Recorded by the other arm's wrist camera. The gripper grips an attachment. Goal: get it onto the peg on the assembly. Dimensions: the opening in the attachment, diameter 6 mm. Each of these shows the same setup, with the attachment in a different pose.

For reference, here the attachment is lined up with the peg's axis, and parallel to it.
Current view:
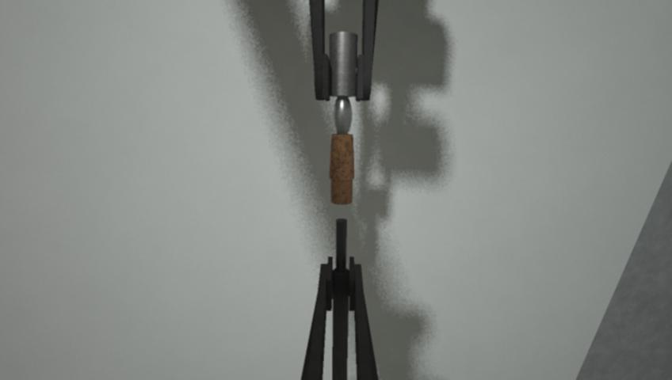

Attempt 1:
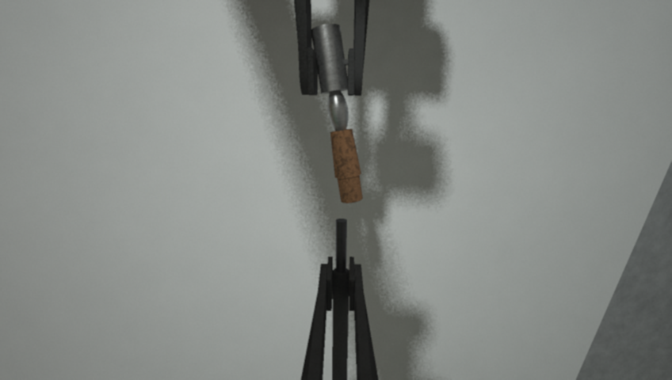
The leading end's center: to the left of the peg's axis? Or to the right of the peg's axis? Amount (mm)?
4.8 mm right
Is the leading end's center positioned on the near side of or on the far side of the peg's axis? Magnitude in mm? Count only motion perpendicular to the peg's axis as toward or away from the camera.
4.9 mm to the near side
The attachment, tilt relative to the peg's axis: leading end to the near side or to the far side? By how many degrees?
0 degrees
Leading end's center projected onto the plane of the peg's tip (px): x=351, y=223
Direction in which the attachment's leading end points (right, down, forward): [0.15, 0.96, 0.23]

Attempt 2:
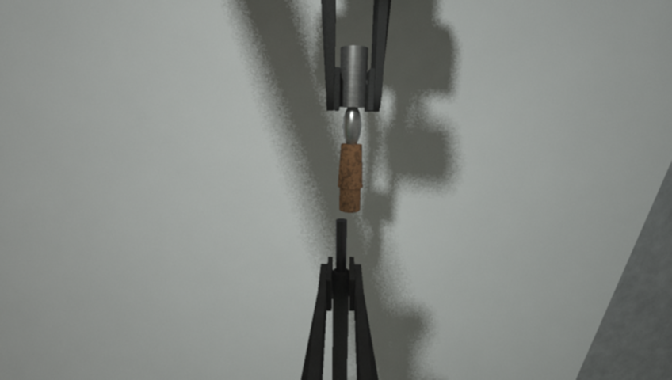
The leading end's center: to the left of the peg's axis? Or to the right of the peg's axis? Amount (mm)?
3.8 mm right
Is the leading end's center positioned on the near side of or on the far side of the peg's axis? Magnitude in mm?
2.1 mm to the far side
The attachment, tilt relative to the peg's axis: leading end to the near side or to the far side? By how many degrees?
0 degrees
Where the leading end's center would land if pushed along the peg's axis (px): x=349, y=218
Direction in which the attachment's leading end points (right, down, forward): [-0.02, 0.97, 0.24]

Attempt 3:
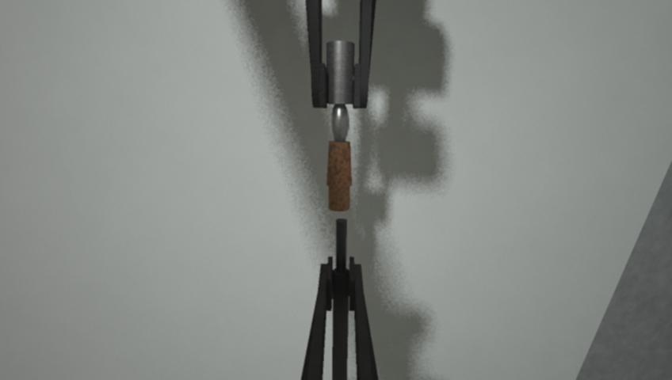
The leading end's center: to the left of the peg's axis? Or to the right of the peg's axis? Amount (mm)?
1.2 mm left
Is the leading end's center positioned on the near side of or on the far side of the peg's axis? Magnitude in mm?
0.0 mm
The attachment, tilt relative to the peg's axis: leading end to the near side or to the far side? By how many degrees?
0 degrees
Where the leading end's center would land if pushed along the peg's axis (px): x=338, y=220
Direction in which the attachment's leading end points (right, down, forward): [-0.01, 0.97, 0.24]

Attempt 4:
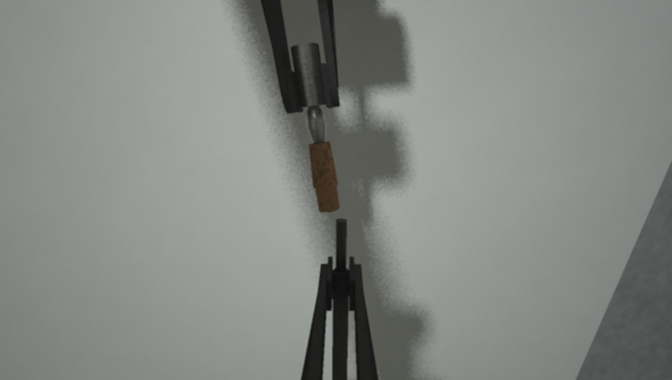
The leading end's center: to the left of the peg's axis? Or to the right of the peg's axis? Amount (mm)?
5.9 mm left
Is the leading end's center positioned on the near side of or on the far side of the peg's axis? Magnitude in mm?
0.3 mm to the far side
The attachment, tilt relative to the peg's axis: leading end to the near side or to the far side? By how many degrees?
0 degrees
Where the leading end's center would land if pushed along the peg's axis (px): x=329, y=220
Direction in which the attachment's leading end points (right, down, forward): [0.13, 0.96, 0.24]

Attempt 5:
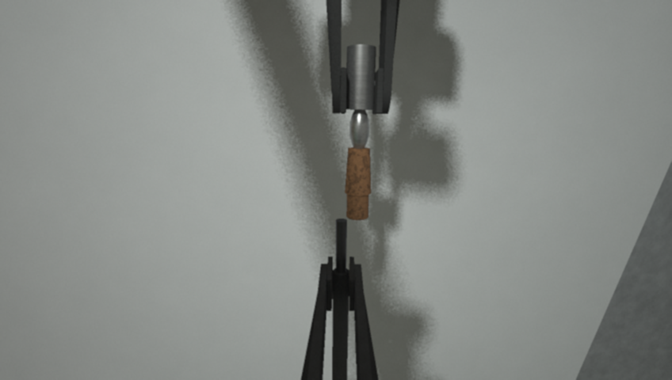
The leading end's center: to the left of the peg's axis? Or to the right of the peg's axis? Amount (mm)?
7.5 mm right
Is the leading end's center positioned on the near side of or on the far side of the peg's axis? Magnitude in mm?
5.1 mm to the near side
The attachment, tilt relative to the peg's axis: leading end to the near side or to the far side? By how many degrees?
0 degrees
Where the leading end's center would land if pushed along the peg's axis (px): x=357, y=224
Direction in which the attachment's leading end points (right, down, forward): [-0.01, 0.97, 0.24]

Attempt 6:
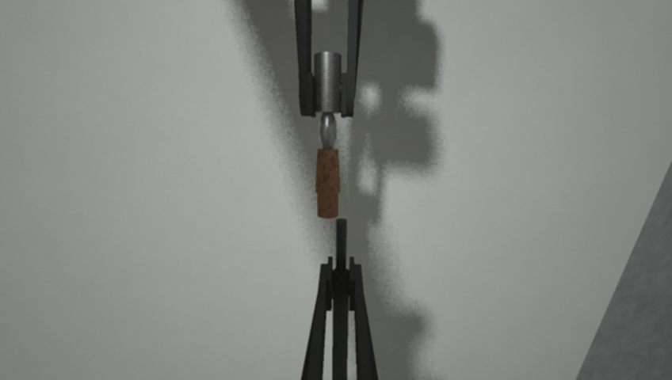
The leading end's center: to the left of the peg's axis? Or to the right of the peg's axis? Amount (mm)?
6.5 mm left
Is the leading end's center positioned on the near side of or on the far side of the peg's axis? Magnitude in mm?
0.3 mm to the near side
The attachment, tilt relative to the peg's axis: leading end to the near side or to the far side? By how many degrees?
4 degrees to the near side
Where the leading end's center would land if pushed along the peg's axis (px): x=327, y=220
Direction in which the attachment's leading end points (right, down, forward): [-0.01, 0.99, 0.17]
